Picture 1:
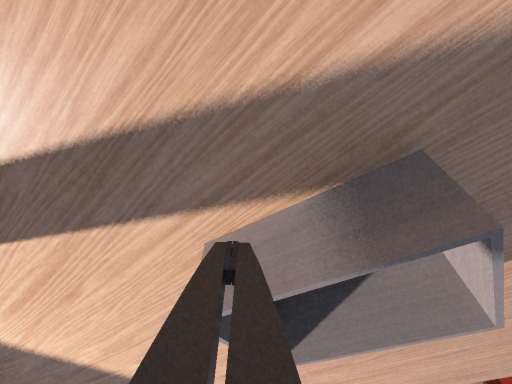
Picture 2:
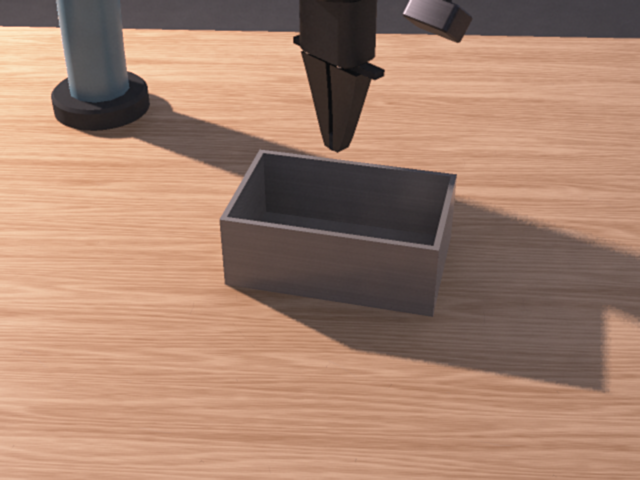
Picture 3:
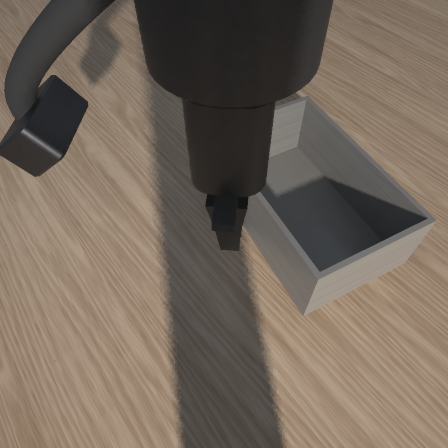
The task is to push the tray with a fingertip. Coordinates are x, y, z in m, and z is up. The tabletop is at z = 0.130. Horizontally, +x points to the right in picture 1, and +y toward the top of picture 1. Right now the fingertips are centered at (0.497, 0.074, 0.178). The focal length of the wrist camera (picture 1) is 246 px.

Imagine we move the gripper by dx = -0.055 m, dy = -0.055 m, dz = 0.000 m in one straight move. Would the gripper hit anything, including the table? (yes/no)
no
